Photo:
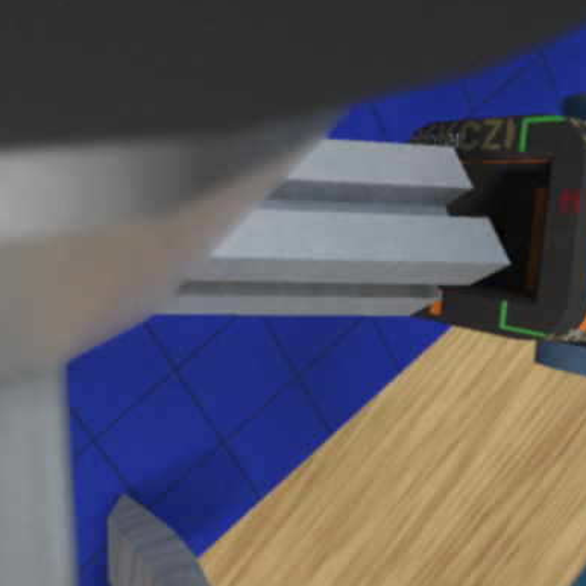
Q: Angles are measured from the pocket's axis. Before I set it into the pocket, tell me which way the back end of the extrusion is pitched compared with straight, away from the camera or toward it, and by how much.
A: Away from the camera by 2°
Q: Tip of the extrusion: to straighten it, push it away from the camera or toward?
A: Away
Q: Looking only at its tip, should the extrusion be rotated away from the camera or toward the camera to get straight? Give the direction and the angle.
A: Away from the camera, 2°
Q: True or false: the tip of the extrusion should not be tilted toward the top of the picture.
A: True
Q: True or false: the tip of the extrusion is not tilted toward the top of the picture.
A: False
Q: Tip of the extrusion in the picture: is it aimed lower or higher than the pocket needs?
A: higher
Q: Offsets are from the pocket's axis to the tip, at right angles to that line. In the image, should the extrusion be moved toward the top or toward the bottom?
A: Top
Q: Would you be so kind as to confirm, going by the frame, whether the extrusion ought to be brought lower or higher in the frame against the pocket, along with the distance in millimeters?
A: Higher, 2 mm
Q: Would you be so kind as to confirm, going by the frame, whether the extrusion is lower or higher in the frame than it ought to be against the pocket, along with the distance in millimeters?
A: Lower, 2 mm
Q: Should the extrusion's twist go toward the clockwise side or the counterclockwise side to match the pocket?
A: clockwise
